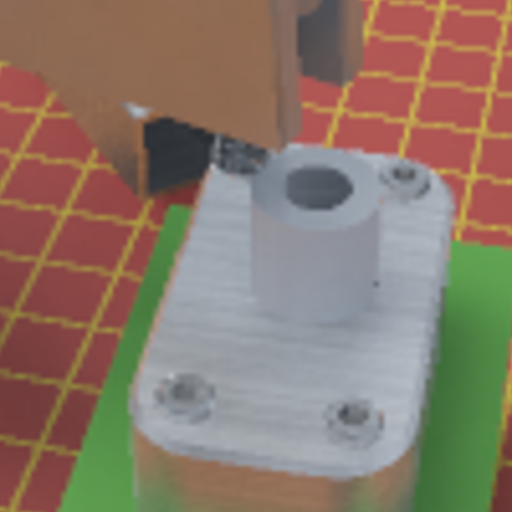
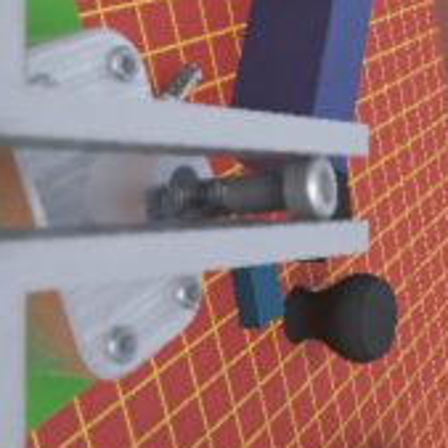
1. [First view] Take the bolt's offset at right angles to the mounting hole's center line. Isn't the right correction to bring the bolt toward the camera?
Yes
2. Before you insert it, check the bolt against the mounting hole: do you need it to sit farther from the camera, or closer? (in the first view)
Closer
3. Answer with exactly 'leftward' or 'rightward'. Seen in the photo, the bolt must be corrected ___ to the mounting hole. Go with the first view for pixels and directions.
rightward
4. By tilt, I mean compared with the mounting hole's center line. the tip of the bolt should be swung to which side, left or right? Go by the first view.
right
